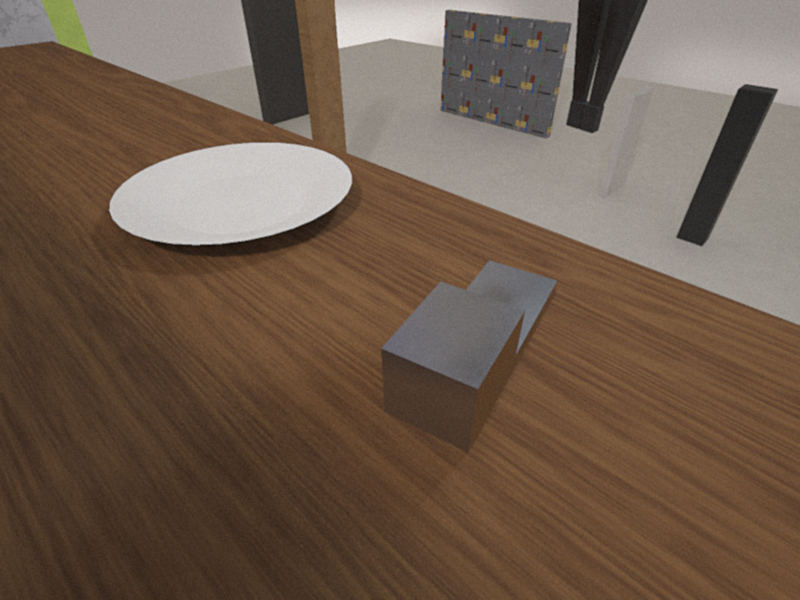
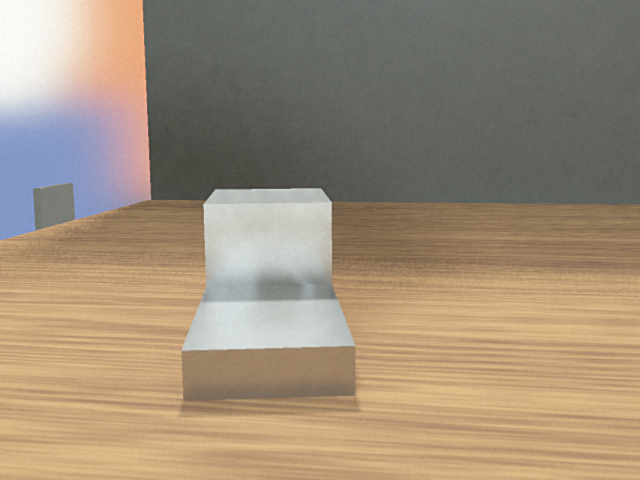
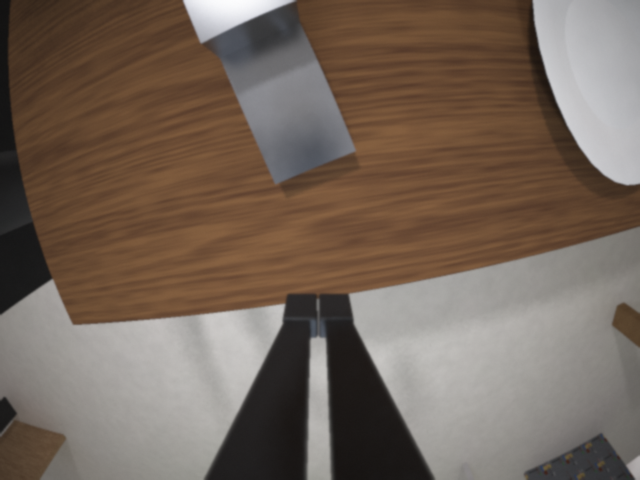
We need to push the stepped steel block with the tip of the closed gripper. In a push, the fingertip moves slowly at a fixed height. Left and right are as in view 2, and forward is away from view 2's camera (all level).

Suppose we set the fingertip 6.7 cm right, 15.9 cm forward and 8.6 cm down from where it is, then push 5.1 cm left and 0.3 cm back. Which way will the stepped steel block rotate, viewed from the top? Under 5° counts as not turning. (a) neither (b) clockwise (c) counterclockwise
c
